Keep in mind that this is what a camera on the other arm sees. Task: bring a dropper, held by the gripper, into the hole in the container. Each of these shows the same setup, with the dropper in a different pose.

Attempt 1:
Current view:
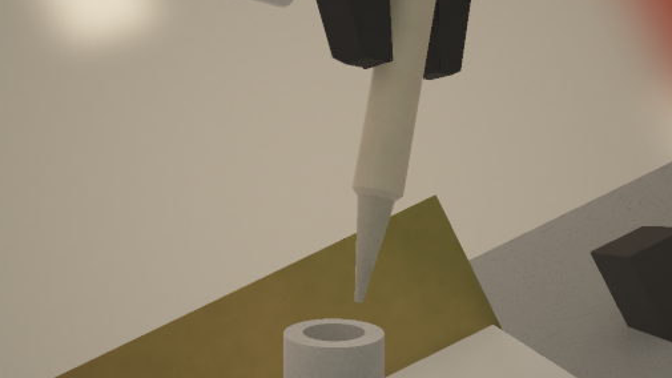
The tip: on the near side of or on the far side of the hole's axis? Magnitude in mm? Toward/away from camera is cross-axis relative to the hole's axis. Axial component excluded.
Near side, 4.1 mm

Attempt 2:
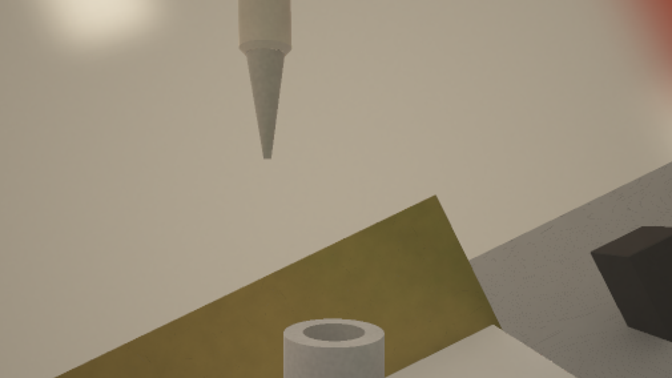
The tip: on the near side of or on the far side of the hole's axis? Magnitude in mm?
Near side, 3.1 mm

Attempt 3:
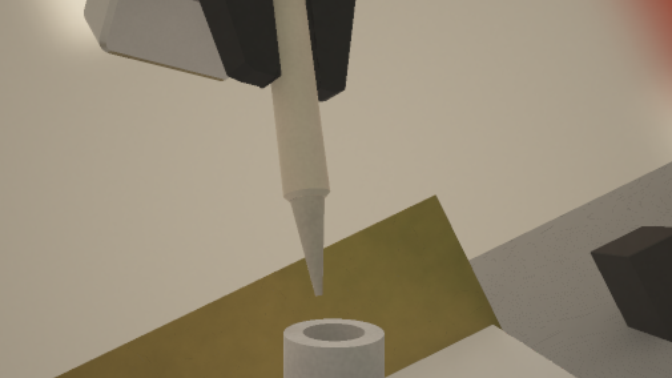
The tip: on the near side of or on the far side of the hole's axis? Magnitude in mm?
Far side, 1.3 mm

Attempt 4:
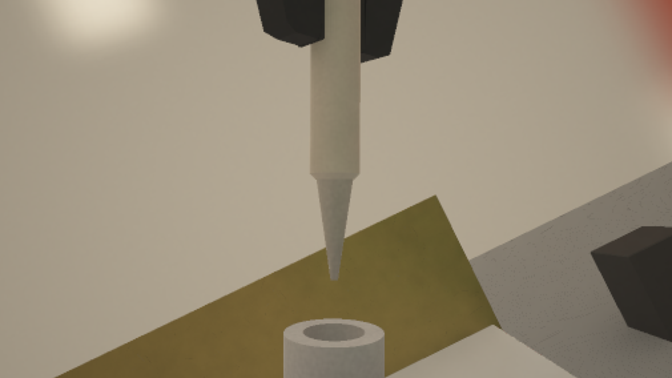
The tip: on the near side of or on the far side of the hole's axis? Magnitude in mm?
0.0 mm

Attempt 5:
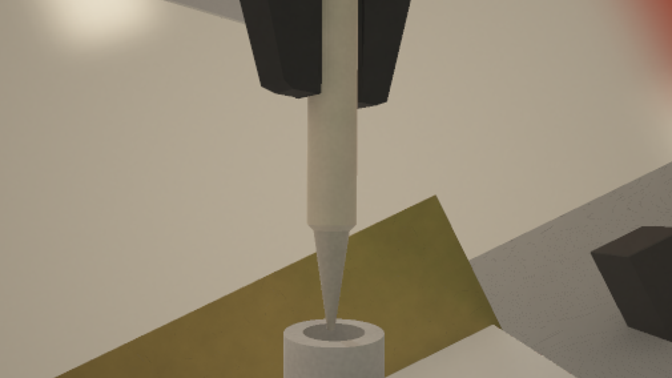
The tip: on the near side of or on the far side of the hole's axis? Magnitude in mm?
Far side, 0.8 mm

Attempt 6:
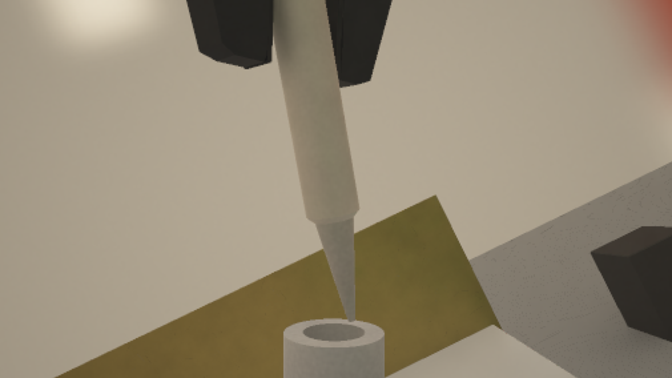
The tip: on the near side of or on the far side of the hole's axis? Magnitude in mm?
Near side, 3.2 mm

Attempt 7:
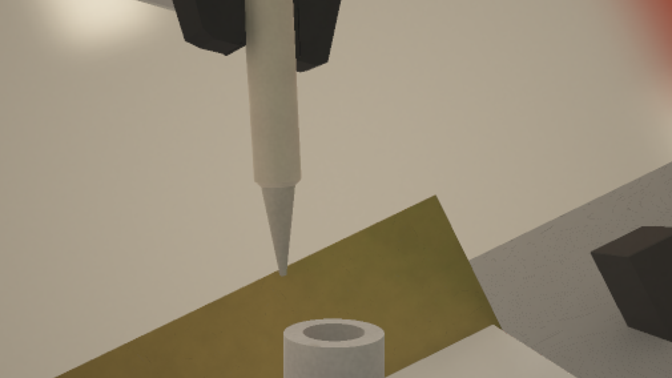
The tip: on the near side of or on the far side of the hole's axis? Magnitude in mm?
Far side, 9.1 mm

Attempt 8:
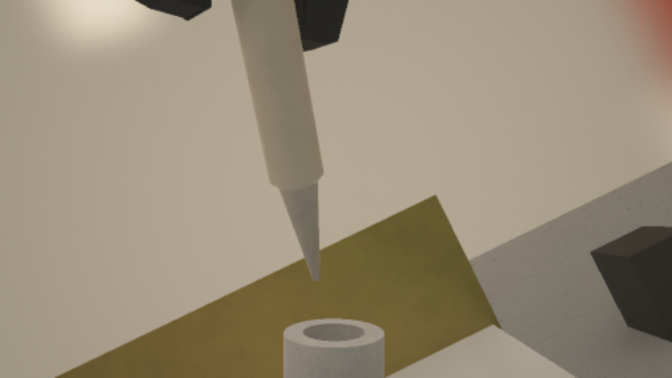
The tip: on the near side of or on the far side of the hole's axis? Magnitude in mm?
Near side, 1.3 mm
